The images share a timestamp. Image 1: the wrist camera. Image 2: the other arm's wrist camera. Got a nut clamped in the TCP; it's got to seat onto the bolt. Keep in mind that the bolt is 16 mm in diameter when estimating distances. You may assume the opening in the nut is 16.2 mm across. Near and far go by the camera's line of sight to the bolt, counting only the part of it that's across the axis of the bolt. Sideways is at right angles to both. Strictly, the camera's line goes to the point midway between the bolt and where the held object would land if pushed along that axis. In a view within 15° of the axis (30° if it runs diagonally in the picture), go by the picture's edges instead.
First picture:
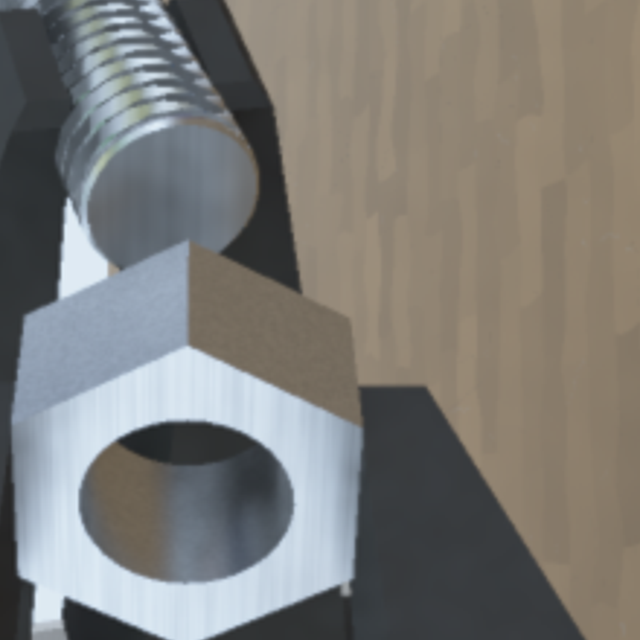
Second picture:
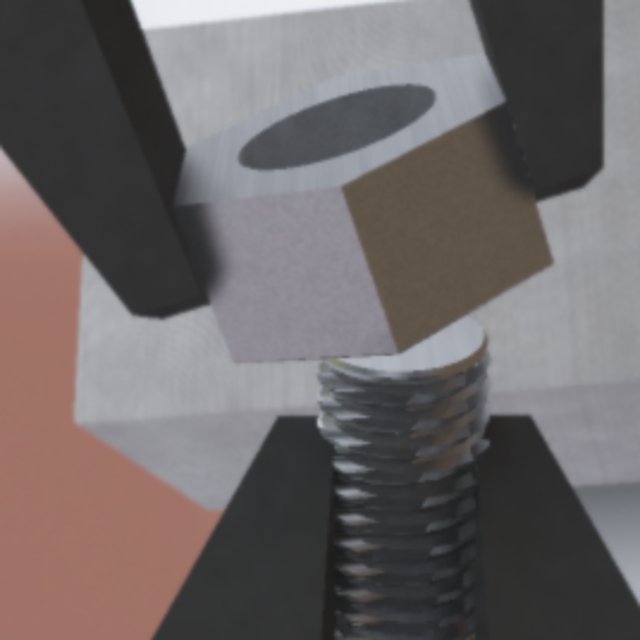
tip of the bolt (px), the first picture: (172, 200)
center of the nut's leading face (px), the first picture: (187, 388)
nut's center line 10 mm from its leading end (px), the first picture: (186, 471)
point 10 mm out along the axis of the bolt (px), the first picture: (207, 269)
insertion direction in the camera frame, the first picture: [-0.28, -0.49, 0.82]
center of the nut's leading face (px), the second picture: (389, 279)
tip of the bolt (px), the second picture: (402, 335)
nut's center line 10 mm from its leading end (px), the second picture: (351, 167)
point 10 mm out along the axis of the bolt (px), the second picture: (400, 231)
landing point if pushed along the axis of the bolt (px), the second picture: (391, 393)
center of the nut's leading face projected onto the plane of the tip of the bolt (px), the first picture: (154, 314)

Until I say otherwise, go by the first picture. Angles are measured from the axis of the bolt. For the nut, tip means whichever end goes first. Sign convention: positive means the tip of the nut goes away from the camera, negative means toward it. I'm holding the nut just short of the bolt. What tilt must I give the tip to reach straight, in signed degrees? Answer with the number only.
-6

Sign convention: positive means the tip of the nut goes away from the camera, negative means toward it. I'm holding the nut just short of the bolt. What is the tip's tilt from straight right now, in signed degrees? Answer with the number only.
6

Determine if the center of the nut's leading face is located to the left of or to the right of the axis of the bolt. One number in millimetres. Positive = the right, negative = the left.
-5.5

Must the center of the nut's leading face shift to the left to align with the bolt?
no

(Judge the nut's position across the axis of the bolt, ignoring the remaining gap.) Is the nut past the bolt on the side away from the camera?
Yes

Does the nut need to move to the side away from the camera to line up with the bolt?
No

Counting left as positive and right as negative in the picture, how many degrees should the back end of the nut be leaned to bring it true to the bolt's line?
-15°

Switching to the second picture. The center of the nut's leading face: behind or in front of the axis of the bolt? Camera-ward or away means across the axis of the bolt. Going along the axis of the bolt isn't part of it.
in front

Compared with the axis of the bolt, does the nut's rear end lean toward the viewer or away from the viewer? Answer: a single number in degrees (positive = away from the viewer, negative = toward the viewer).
0

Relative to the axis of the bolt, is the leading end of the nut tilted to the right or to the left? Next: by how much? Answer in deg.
right, 16°

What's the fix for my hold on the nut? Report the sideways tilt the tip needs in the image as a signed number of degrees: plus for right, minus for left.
-16°
